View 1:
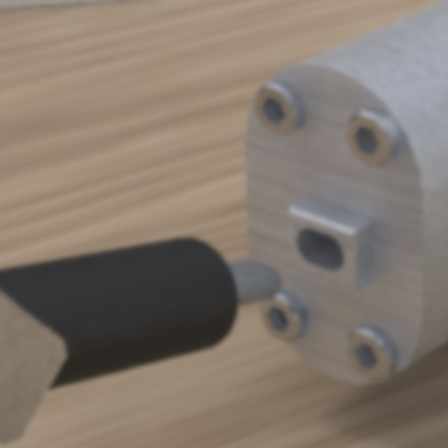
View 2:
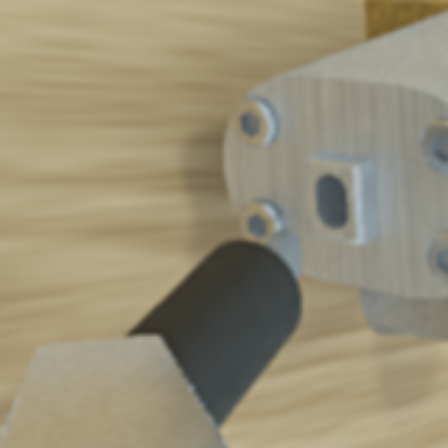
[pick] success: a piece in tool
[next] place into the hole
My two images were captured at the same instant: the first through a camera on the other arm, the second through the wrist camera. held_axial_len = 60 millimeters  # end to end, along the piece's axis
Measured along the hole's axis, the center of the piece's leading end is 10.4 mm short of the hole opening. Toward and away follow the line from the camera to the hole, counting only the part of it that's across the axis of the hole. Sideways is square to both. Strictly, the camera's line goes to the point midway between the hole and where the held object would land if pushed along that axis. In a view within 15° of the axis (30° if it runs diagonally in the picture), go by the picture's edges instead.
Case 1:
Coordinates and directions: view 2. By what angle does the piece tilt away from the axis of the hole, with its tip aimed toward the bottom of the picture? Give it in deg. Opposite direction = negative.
-10

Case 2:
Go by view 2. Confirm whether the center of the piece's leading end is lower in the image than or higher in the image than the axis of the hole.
lower

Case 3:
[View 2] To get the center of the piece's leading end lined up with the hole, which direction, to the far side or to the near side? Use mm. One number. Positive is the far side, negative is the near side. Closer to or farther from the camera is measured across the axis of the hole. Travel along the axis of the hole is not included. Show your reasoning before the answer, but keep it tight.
View 2: tip at [288, 251], hole at [331, 202]
View 1: tip at [262, 278], hole at [320, 249]
Let g be the gap along the axis, d the offset away from view 2's camera, and s the offset downward in view 2
s ≈ 2.3 mm
In view 2 it looks 6.0 mm out along the axis: 0.62 g + 0.78 d - 0.01 s = 6.0
In view 1 it looks -0.3 mm across the axis (down is positive): 0.99 d + 0.12 s = -0.3
Solving: g = 10.4 mm, d = -0.6 mm
=> +0.6

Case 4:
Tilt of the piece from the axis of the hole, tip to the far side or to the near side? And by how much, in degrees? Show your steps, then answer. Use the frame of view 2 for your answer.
Tip at [288, 251]
20 mm back along its center line: [207, 342]
If it were straight, that would be at [155, 324]
The difference has a component of 31.9 px to the near side
At about 8.06 px/mm, that's 31.9 / 8.06 = 4.0 mm
Its tail end leans asin(4.0 / 20) = 12° that way, so its tip points to the far side
=> far side, 12 degrees
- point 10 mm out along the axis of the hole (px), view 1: [251, 286]
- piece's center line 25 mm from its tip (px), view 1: [73, 319]
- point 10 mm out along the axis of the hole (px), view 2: [275, 231]
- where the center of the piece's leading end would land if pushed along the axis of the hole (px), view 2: [346, 220]
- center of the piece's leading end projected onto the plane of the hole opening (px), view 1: [333, 239]
